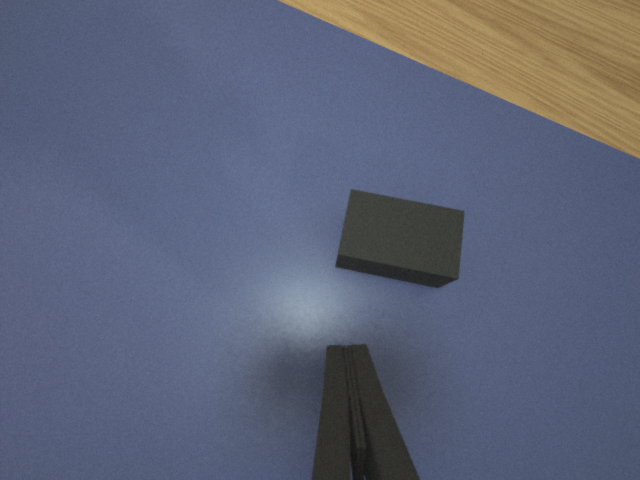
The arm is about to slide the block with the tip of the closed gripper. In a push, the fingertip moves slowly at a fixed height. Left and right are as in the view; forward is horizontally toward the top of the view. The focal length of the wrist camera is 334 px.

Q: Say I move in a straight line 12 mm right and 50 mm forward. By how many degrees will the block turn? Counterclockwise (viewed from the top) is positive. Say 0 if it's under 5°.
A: -35

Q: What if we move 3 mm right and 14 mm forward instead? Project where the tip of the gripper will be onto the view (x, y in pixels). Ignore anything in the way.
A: [352, 328]
